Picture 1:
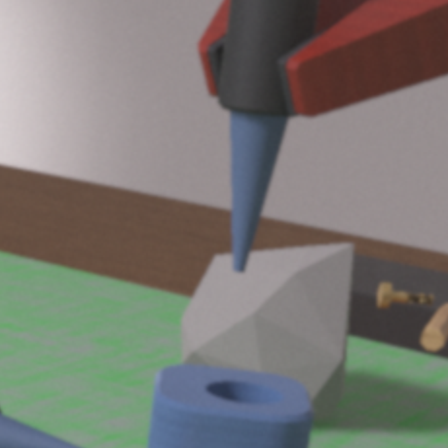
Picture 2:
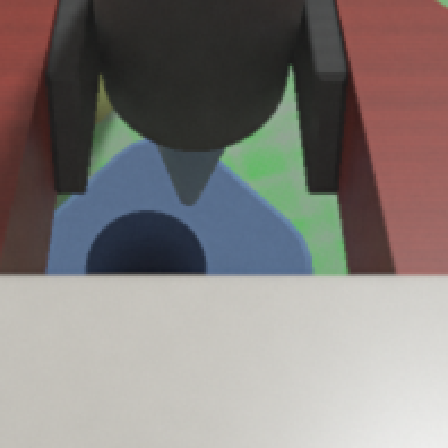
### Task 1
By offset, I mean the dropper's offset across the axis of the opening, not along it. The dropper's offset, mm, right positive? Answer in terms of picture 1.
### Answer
-4 mm
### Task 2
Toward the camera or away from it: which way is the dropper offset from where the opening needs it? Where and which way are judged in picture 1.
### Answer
Away
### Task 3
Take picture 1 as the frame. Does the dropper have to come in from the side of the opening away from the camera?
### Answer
Yes
